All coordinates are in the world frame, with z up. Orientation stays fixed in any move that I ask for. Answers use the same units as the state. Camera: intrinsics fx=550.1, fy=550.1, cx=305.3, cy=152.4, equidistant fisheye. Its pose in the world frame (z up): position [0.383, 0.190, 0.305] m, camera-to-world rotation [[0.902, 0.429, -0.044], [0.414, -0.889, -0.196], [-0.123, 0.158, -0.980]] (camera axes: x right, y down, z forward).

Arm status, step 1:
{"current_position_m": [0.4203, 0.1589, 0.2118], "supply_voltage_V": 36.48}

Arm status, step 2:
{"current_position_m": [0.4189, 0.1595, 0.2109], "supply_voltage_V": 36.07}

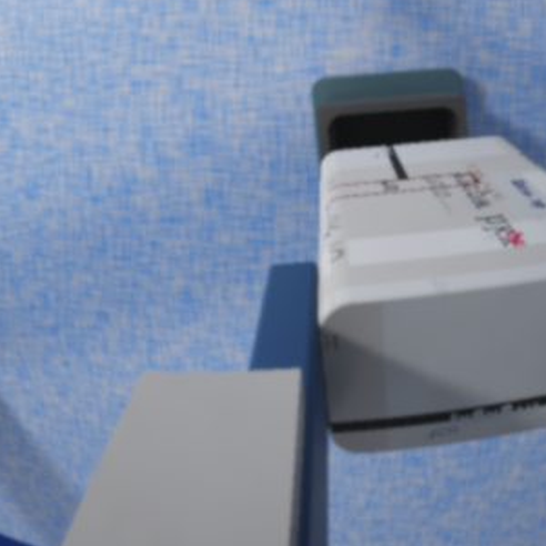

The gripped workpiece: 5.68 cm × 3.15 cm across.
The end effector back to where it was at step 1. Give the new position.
[0.4203, 0.1589, 0.2118]
